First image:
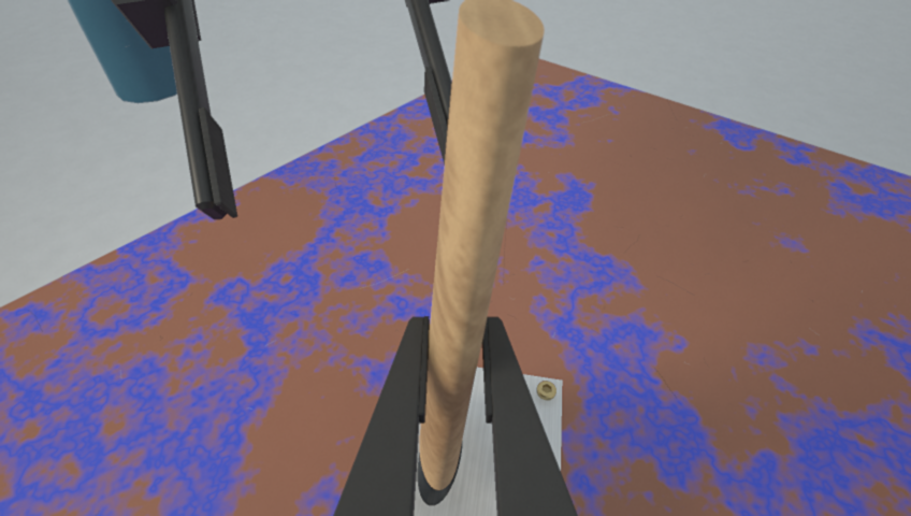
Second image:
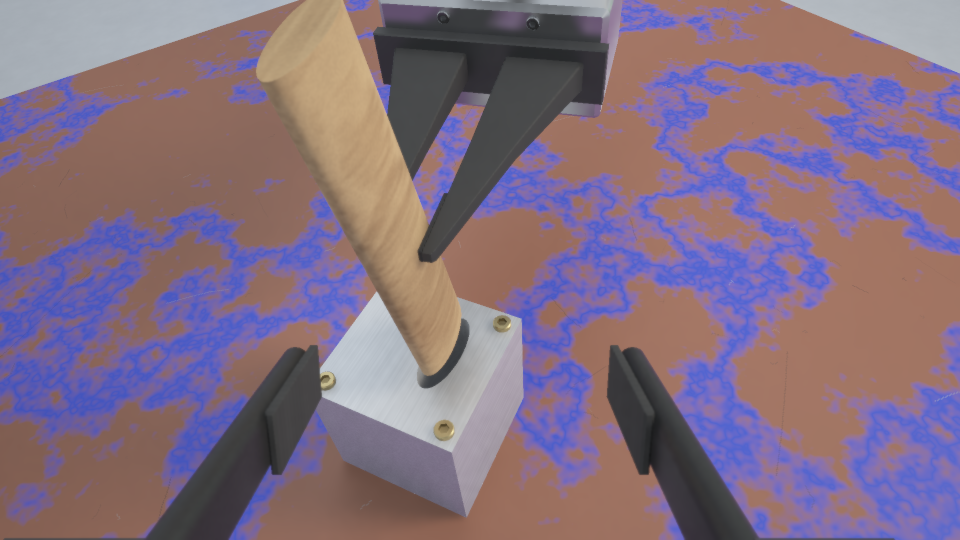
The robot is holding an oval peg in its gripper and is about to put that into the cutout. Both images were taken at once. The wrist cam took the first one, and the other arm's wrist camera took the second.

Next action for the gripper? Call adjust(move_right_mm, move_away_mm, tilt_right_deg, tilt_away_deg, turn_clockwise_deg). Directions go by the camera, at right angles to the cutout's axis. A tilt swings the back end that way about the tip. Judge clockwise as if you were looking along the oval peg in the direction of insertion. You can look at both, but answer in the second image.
adjust(0.0, 0.1, 8, 3, 10)
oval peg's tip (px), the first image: (439, 438)
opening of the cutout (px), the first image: (440, 452)
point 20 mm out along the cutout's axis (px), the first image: (439, 423)
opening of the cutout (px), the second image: (443, 351)
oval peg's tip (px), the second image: (440, 335)
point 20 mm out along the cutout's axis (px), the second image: (437, 318)
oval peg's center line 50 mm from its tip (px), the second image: (399, 245)
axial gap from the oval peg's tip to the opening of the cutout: 10.3 mm
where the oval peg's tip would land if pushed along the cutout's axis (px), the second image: (443, 352)
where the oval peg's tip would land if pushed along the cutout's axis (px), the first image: (440, 451)
